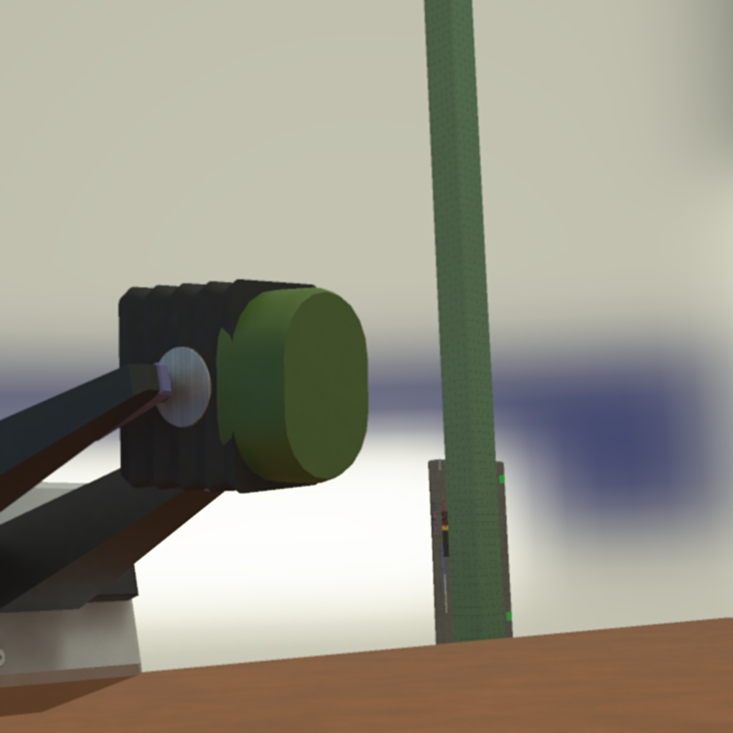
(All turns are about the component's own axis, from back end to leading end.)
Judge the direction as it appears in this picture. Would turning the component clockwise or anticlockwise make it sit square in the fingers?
Clockwise
